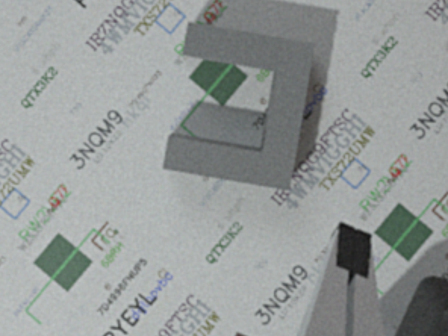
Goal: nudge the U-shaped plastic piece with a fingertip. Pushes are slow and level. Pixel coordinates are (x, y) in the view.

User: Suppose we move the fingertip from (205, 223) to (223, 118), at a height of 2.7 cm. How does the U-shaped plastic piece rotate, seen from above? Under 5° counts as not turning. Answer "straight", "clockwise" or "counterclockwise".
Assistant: clockwise

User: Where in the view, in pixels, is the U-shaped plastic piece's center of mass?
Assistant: (249, 107)
